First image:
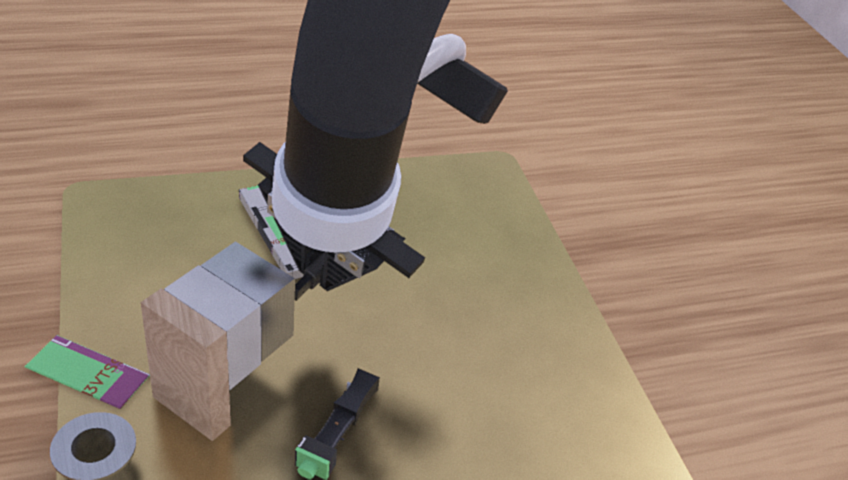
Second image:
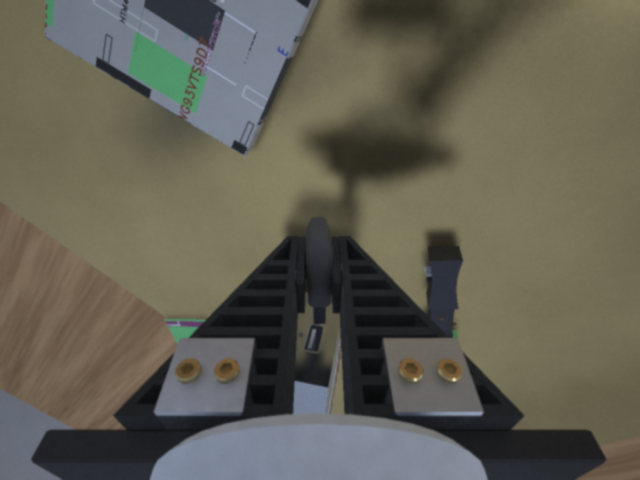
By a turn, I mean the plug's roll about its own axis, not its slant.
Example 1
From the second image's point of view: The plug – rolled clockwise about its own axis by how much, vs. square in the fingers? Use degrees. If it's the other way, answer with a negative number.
-3
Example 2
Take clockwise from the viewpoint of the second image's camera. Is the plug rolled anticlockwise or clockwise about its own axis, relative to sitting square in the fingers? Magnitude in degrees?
3° anticlockwise
